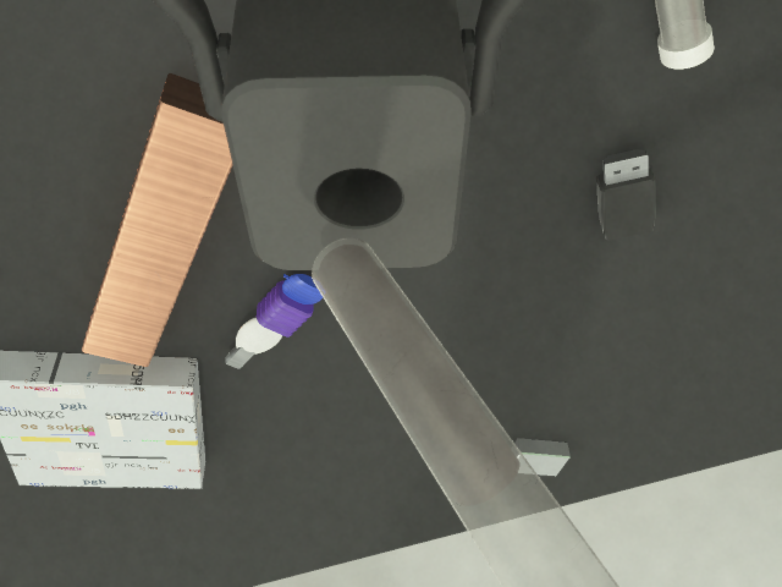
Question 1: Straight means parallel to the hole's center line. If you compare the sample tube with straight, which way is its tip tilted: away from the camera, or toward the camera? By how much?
Away from the camera, 12 degrees

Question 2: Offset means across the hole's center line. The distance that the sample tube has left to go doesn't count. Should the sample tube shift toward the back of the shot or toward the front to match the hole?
Toward the front

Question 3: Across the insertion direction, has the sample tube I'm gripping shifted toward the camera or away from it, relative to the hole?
It has shifted away from the camera.

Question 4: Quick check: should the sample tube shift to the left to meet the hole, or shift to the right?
It should shift to the right.

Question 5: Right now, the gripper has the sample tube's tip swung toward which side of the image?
Left
